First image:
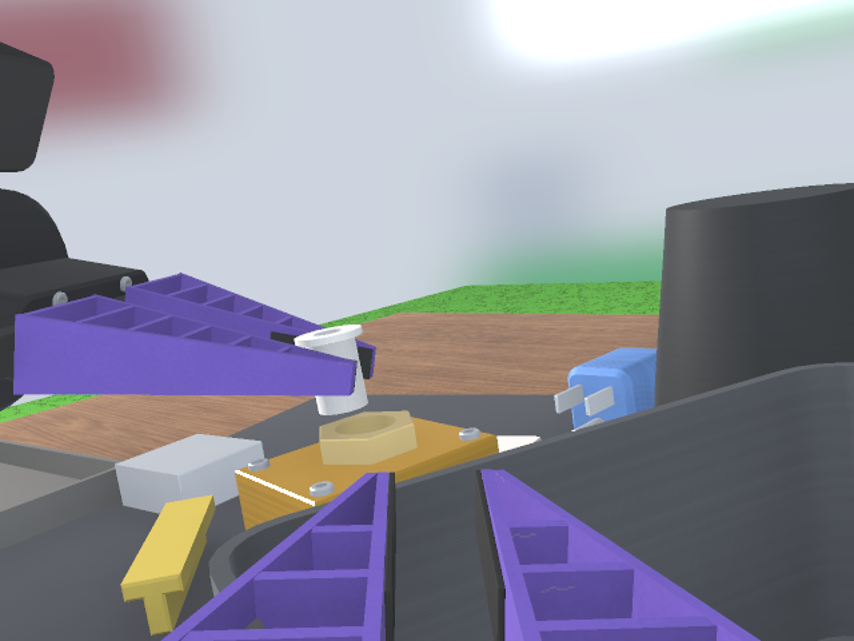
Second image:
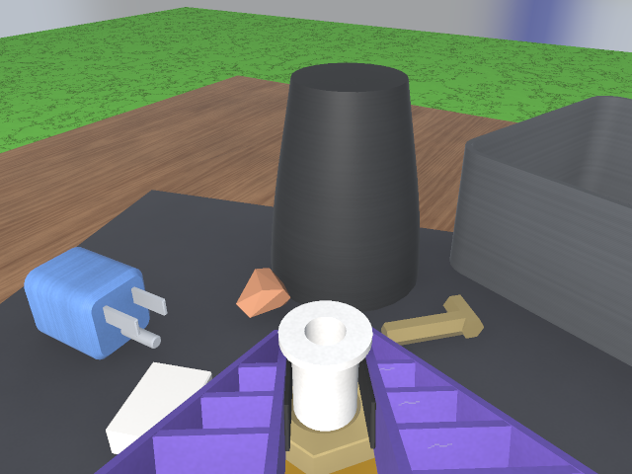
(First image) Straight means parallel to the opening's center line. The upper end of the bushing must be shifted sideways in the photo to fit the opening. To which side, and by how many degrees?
Right, 2°

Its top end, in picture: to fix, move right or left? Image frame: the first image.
right

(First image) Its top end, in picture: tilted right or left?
left

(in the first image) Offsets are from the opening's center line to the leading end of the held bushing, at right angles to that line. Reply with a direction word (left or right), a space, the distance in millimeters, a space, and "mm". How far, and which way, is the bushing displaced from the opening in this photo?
left 5.4 mm

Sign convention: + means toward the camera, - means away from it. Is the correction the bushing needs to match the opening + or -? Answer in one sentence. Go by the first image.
The correction is +.

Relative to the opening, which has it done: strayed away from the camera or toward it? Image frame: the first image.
away

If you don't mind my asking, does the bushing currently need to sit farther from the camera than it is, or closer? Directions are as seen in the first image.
closer
